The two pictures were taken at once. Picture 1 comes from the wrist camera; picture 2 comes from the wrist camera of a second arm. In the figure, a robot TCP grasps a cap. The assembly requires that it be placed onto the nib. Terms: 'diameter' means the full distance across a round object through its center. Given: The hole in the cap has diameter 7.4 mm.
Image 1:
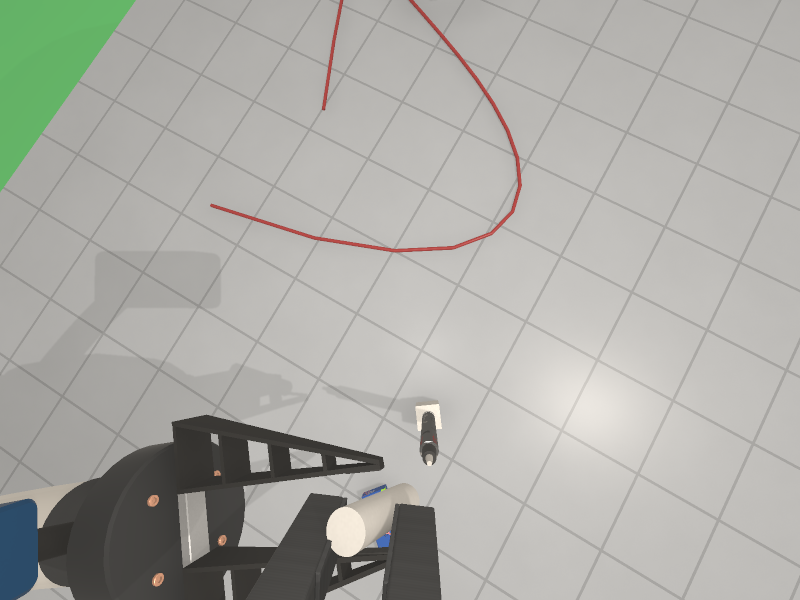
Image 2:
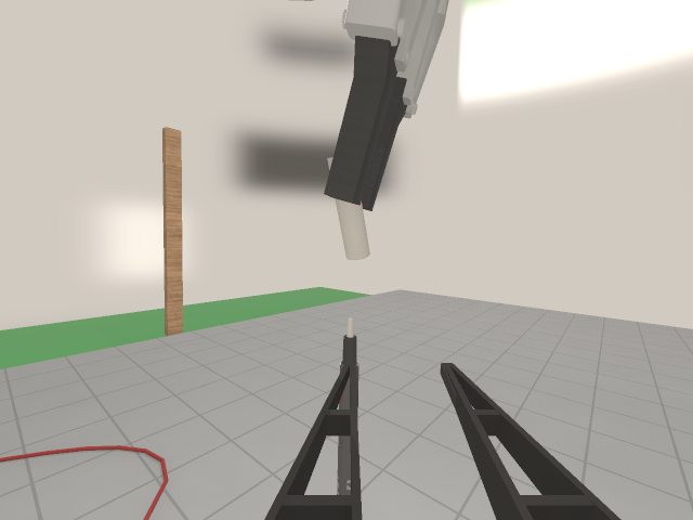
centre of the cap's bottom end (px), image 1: (404, 500)
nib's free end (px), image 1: (429, 463)
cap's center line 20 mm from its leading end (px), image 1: (380, 513)
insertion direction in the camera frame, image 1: [0.07, 0.15, 0.99]
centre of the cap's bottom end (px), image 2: (358, 256)
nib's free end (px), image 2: (350, 318)
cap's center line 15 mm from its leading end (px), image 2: (351, 220)
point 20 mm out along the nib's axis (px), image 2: (351, 273)
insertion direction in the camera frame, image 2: [-0.02, 1.00, 0.06]
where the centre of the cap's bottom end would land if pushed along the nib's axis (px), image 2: (356, 323)
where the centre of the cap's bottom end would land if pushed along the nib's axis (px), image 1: (409, 473)
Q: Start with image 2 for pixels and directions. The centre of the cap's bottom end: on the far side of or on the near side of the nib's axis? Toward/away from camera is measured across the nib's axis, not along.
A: near side
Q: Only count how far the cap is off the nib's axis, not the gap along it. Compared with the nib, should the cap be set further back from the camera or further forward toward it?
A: Further back
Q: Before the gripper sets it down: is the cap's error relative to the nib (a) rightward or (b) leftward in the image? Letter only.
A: a
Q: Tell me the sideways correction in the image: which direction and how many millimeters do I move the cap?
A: Left, 2.6 mm
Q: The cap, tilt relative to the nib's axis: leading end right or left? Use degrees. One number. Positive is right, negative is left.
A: 11
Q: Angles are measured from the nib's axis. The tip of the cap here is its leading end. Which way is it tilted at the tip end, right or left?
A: right
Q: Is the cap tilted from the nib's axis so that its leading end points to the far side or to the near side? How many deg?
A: 15° to the far side
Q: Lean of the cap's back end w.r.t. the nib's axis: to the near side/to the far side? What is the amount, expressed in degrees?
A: 15° to the near side
